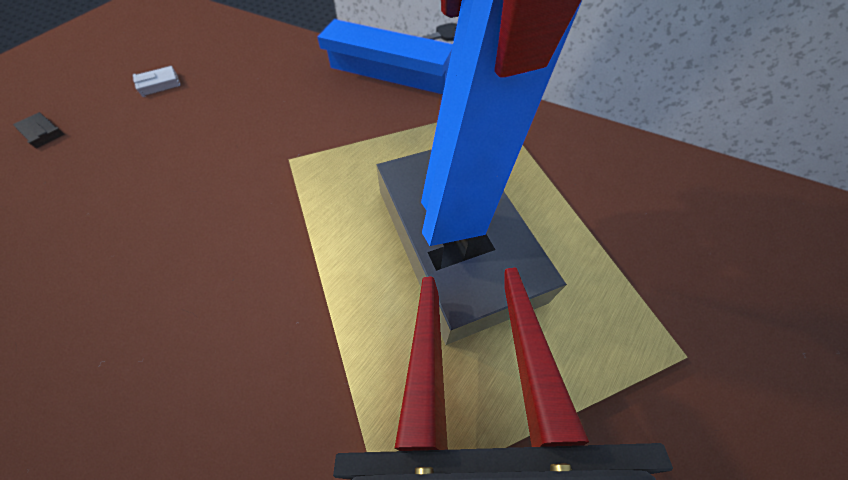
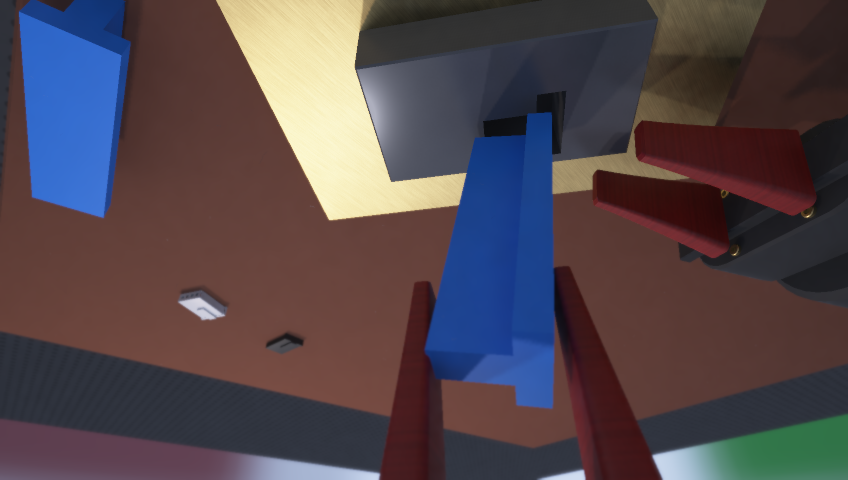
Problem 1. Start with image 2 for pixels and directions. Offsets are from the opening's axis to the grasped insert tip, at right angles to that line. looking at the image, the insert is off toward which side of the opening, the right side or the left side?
the left side
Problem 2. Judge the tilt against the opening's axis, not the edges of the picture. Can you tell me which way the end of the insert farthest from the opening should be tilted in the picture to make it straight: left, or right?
Right
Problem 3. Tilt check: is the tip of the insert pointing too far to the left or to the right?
right
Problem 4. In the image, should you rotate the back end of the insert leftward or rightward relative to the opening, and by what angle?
Rightward, 8°
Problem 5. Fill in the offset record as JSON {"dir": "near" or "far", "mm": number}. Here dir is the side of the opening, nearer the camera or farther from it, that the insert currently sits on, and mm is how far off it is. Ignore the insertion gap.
{"dir": "far", "mm": 2}
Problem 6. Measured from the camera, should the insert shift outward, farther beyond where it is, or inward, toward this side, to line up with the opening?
Inward
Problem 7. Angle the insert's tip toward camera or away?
toward
